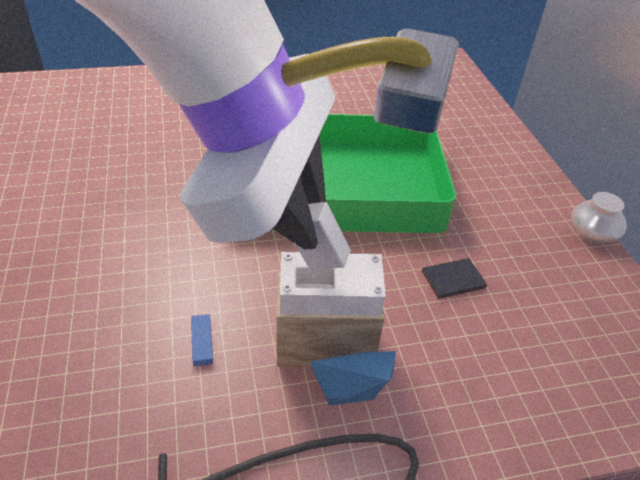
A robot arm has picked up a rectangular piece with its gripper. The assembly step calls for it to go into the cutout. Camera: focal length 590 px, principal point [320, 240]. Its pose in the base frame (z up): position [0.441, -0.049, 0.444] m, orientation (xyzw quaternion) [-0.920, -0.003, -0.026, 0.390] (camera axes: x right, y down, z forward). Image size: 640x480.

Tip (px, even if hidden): [330, 260]
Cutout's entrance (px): [315, 277]
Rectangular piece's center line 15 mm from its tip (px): [322, 246]
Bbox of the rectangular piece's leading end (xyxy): [310, 251, 349, 269]
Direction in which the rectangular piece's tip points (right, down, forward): [0.38, 0.70, 0.61]
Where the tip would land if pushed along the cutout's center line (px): [328, 274]
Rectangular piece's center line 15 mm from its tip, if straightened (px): [331, 248]

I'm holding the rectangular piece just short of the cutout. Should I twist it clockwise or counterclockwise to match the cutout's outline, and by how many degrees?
Counterclockwise, 16 degrees.

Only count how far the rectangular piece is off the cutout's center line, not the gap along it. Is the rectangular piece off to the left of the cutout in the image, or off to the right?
It's off to the right.

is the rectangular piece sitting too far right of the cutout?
yes

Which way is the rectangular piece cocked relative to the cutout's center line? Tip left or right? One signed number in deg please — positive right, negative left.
26

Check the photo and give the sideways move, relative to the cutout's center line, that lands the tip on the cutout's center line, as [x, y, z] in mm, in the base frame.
[-10.7, -2.8, -0.3]

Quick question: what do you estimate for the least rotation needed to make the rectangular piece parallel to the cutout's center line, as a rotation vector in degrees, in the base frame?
[9, 25, 3]

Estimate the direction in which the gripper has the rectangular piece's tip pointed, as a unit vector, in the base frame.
[0.42, -0.05, -0.91]

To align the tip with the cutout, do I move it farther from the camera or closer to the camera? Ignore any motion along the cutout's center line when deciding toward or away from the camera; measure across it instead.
Closer

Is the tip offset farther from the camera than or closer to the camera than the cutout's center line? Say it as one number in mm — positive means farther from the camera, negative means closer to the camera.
3.8

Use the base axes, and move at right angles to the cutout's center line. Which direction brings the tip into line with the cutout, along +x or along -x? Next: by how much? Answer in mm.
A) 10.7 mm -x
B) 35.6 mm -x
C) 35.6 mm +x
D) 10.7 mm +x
A

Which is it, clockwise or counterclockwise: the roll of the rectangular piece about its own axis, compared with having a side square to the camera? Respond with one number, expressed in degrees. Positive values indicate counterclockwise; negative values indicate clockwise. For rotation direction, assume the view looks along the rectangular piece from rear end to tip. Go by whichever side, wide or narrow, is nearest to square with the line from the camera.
-36

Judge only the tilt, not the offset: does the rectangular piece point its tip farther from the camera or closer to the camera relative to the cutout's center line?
Closer
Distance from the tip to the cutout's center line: 11.1 mm
